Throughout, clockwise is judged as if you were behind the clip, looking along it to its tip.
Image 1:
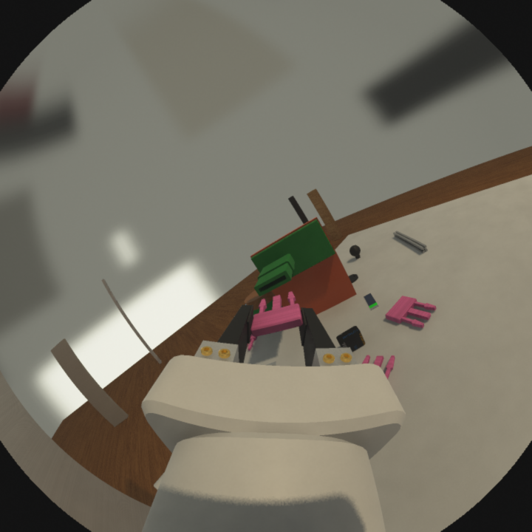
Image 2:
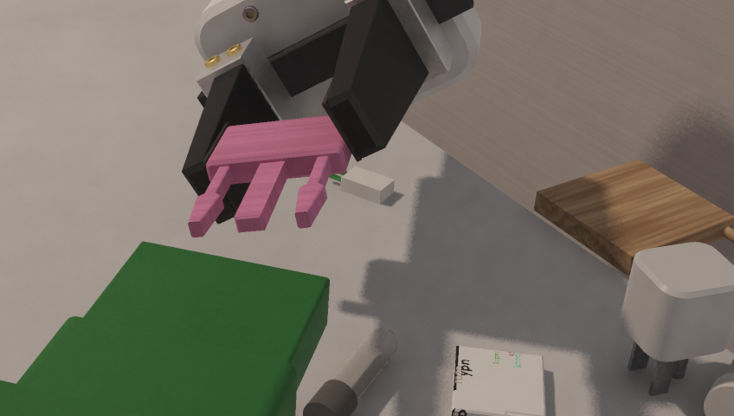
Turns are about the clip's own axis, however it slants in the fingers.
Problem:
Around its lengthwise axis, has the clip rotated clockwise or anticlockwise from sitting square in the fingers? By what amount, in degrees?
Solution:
20° anticlockwise

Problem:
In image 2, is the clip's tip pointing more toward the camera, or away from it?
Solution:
toward

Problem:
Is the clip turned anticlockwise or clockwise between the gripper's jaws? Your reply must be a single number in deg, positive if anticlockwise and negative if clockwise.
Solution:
20
